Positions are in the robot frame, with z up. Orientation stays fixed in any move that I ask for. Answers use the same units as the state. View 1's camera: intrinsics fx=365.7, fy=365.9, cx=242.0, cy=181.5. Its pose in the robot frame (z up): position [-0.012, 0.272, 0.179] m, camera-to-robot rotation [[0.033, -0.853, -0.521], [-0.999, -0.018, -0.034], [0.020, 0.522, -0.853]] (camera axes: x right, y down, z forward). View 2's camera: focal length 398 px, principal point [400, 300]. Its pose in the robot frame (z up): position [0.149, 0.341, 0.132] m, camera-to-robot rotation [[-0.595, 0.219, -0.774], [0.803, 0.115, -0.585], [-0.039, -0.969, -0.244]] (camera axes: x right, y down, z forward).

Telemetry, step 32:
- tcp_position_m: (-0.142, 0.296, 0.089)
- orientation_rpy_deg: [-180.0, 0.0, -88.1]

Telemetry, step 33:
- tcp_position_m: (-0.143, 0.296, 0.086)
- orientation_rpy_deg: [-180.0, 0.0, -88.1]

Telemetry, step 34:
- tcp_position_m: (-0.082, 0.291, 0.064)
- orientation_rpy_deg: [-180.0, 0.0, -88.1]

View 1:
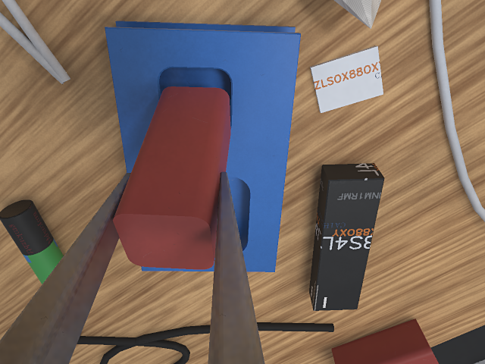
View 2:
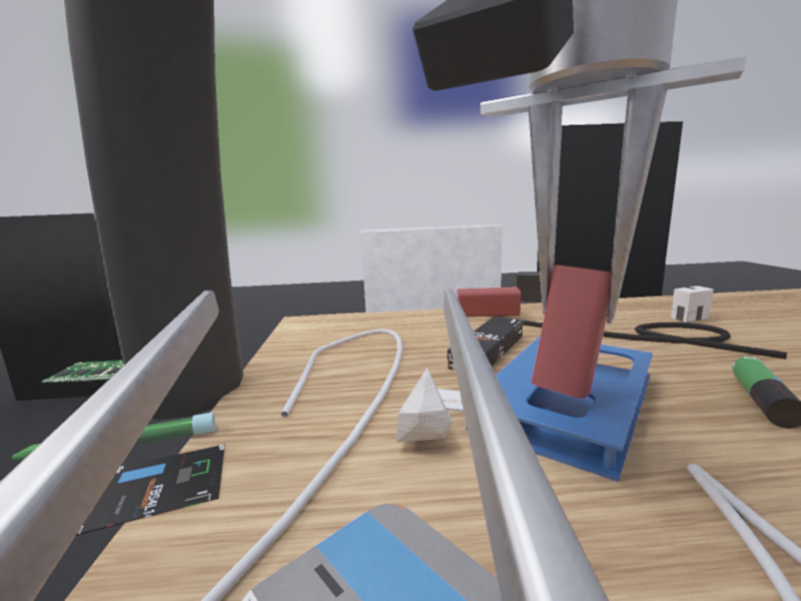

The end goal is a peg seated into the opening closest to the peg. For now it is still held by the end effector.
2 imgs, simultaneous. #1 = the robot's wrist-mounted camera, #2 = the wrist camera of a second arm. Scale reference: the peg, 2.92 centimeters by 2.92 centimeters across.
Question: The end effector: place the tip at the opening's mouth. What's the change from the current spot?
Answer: (0.004, 0.001, -0.006)

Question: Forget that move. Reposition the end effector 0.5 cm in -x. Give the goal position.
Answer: (-0.087, 0.291, 0.064)
